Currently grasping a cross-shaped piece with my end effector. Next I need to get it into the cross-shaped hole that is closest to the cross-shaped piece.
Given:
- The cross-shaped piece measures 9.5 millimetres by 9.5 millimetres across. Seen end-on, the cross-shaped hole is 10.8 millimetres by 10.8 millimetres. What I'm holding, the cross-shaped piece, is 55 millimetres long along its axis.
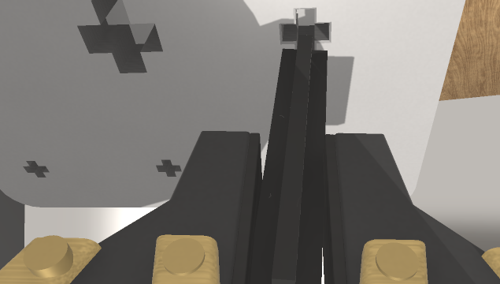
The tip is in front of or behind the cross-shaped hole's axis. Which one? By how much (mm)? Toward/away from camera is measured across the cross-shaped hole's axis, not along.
0.0 mm

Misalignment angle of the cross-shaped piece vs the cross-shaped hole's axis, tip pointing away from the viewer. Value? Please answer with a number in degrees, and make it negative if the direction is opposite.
-1

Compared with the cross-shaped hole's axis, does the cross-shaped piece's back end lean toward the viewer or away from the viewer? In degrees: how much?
1° away

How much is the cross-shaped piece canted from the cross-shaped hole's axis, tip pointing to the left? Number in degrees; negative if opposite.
-2

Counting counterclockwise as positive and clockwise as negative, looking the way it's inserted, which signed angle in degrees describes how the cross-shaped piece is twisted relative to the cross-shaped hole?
-3°

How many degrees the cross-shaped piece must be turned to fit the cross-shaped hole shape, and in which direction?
3° counterclockwise
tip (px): (304, 55)
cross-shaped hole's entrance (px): (305, 33)
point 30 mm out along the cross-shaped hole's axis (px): (303, 117)
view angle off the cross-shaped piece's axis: 32°
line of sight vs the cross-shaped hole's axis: 28°
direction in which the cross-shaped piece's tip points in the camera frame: [0.08, -0.76, 0.64]
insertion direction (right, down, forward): [0.05, -0.75, 0.66]
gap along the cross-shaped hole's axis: 9.4 mm
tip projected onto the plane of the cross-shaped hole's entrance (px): (305, 33)
